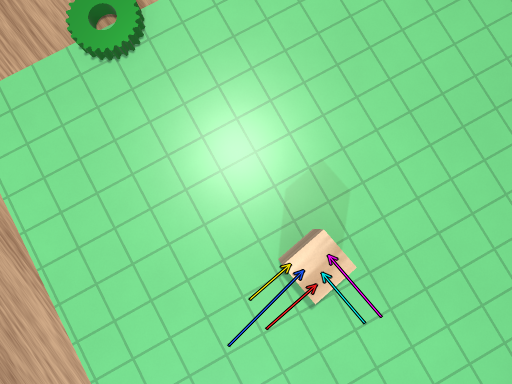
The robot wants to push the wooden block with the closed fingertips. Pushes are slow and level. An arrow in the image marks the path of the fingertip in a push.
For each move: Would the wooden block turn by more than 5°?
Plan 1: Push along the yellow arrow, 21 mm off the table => Yes
